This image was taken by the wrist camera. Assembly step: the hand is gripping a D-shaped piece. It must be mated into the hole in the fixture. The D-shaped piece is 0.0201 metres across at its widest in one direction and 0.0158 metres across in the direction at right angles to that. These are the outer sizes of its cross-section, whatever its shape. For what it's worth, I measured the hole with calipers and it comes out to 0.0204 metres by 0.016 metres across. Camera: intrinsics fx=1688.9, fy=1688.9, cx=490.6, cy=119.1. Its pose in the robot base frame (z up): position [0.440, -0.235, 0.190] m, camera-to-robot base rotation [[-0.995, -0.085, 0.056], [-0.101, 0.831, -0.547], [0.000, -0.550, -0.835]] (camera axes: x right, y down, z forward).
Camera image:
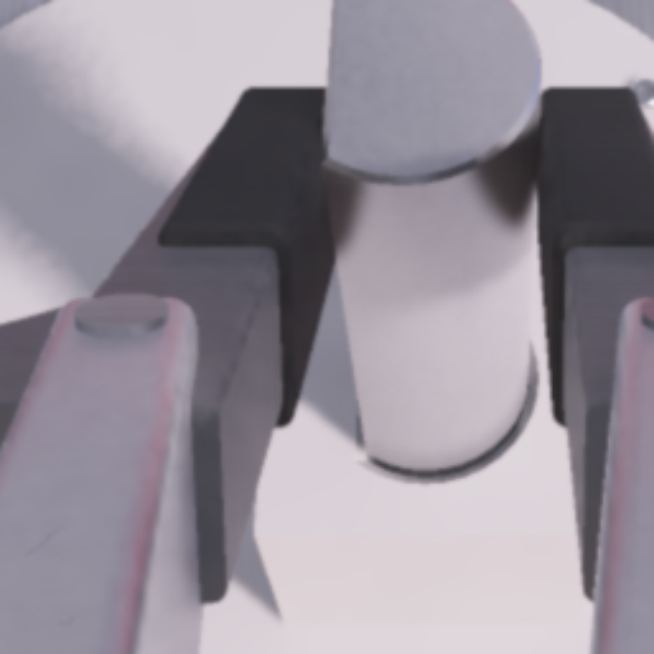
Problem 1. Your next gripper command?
It's lined up and straight, so push it straight in.
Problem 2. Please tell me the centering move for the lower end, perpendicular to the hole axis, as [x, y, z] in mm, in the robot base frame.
[0.0, 0.1, 0.0]
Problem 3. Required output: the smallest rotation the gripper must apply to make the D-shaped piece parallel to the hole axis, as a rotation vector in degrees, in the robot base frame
[0, 0, 0]
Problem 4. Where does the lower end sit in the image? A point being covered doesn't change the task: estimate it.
(427, 376)
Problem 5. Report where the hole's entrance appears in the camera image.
(427, 377)
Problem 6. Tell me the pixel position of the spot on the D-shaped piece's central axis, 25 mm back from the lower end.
(418, 255)
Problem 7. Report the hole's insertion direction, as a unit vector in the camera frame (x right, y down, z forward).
[0.00, 0.55, 0.84]
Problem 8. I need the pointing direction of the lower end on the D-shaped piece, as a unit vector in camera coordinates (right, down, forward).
[0.00, 0.55, 0.84]
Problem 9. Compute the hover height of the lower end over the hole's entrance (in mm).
0
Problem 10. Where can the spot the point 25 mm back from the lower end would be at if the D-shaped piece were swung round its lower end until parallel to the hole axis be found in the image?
(418, 255)
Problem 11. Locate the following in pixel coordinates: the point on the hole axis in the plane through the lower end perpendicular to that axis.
(427, 376)
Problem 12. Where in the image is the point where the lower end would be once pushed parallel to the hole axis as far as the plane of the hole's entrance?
(427, 376)
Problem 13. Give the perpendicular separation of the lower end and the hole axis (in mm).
0
